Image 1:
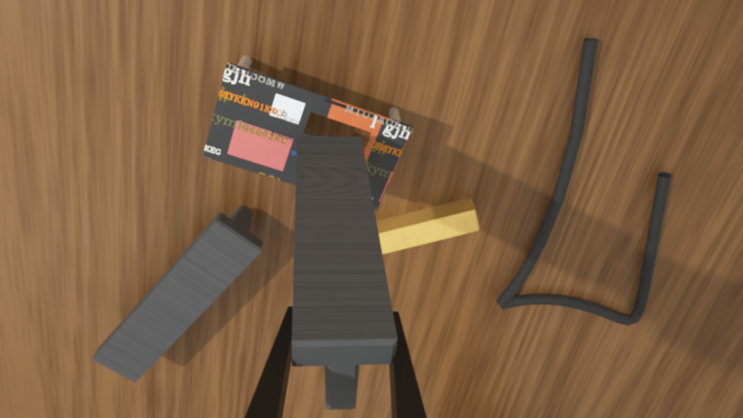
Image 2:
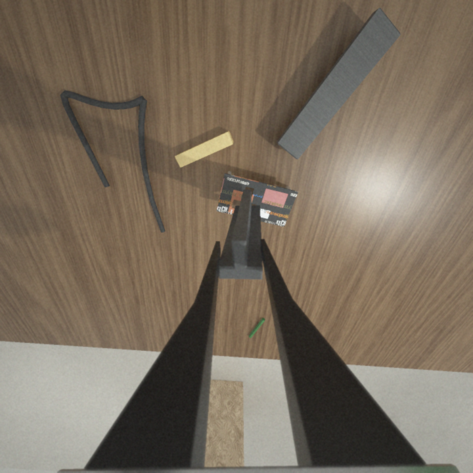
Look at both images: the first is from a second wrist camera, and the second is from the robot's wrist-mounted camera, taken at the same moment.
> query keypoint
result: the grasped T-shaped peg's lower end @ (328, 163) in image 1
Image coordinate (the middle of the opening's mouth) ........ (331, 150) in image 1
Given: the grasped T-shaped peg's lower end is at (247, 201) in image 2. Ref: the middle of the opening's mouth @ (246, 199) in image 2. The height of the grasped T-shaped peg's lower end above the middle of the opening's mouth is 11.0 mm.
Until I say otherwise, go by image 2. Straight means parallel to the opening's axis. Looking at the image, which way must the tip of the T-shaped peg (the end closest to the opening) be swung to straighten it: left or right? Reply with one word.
left
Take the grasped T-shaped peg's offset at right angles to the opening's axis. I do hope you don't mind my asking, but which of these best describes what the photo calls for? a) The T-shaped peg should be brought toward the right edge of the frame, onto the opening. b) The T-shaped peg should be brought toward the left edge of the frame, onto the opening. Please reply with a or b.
b
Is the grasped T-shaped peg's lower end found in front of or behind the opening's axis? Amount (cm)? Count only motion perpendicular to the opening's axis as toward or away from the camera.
in front, 0.2 cm
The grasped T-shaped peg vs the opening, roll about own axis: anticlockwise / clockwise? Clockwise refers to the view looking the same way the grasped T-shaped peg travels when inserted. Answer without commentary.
anticlockwise
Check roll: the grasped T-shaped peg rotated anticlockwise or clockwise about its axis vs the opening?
anticlockwise
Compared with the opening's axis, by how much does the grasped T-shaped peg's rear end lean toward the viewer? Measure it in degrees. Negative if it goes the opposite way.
4
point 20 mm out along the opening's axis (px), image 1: (329, 168)
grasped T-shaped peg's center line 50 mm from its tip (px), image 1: (332, 226)
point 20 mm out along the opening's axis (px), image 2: (247, 205)
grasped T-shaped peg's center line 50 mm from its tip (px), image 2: (245, 217)
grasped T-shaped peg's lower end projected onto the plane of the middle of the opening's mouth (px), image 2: (247, 198)
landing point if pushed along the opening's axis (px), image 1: (329, 153)
